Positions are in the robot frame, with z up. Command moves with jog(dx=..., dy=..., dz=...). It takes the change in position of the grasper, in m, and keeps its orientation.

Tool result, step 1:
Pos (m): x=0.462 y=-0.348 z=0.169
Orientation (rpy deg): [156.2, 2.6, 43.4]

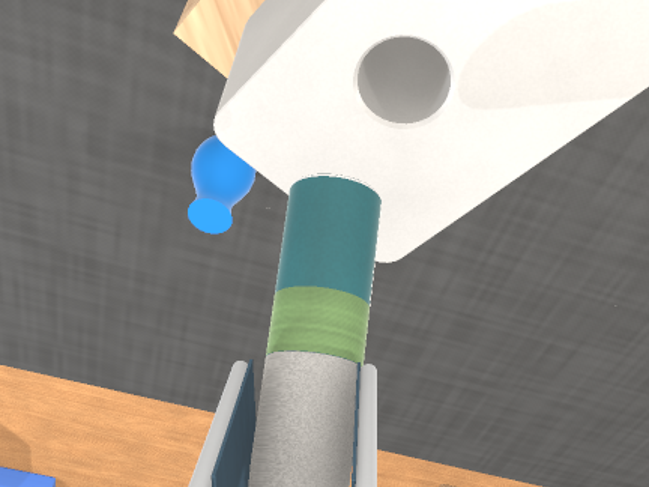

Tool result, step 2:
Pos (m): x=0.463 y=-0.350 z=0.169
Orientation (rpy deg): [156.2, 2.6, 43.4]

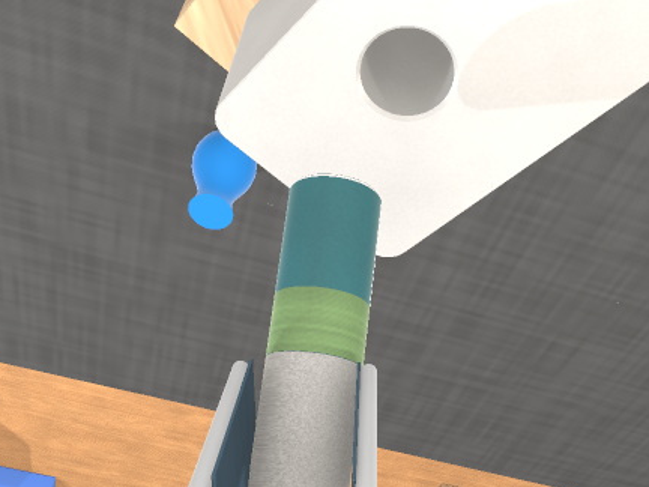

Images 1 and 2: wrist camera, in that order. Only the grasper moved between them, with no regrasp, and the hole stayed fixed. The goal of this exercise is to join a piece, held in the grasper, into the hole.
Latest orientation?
[156.2, 2.6, 43.4]
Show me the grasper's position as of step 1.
x=0.462 y=-0.348 z=0.169
